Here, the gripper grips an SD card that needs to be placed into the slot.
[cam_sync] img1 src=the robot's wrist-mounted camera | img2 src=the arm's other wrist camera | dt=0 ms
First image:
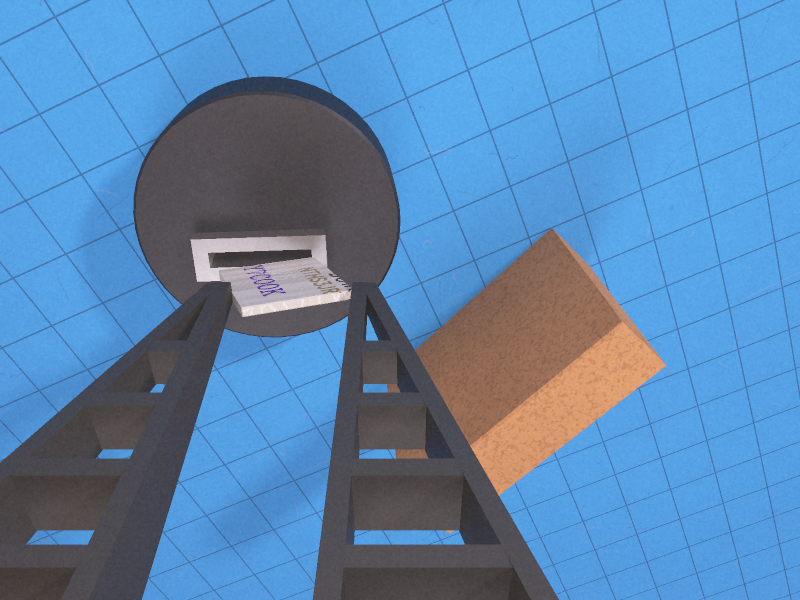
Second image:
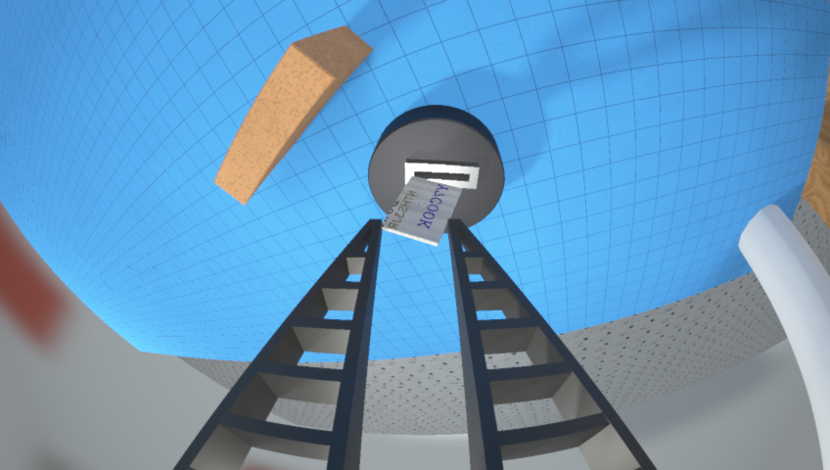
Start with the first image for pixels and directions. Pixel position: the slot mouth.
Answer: [260, 258]

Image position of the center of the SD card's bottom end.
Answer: [267, 267]

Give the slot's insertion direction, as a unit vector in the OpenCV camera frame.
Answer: [-0.09, -0.47, 0.88]

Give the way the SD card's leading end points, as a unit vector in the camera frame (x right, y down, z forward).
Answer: [-0.38, -0.28, 0.88]

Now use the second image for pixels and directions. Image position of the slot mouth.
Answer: [441, 176]

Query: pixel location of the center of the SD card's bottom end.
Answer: [436, 183]

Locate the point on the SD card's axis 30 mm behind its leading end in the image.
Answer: [410, 232]

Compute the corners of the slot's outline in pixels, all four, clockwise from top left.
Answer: [413, 170], [470, 173], [469, 181], [413, 178]

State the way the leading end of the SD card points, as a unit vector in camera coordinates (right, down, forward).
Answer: [0.38, -0.74, 0.55]

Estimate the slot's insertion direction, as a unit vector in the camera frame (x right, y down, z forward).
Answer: [0.09, -0.67, 0.73]

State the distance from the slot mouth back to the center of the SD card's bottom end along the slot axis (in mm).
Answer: 5.9 mm

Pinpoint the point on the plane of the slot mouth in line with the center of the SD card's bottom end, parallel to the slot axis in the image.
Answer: [436, 176]

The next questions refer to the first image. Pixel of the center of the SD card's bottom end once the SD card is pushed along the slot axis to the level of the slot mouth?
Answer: [269, 257]

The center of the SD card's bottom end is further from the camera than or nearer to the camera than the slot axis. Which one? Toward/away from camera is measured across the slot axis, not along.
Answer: Nearer

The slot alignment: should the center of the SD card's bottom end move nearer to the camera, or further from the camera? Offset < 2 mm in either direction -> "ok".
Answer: ok

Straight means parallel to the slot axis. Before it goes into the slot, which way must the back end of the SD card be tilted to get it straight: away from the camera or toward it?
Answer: The back end must be tilted 15° away from the camera.

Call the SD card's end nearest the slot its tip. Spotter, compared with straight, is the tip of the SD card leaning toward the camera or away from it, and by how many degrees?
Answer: Away from the camera, 15°

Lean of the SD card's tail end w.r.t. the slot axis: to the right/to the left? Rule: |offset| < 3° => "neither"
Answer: Right

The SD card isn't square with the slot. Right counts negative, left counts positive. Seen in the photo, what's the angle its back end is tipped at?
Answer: -14°

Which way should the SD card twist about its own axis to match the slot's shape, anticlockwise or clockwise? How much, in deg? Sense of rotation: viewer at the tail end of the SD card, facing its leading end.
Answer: 0°

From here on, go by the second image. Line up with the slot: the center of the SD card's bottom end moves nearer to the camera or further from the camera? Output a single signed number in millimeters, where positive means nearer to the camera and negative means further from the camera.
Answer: 0.3
